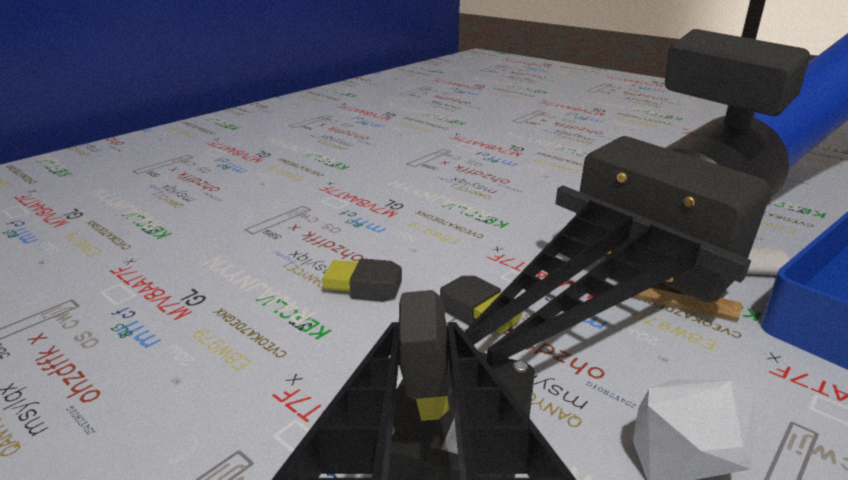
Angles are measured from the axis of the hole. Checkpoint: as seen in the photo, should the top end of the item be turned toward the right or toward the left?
right
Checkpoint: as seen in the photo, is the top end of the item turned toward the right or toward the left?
left
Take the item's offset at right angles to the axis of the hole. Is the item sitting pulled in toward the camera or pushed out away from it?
Pulled in toward the camera, 1.0 mm.
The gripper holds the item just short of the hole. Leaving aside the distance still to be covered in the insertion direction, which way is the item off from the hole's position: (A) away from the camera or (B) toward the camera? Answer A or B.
B
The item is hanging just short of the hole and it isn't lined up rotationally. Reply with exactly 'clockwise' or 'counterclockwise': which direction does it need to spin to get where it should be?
clockwise
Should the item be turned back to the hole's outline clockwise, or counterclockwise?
clockwise
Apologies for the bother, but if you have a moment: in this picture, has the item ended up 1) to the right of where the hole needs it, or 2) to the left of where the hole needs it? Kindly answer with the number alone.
2
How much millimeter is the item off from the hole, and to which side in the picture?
10.8 mm to the left
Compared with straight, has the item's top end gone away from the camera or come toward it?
Toward
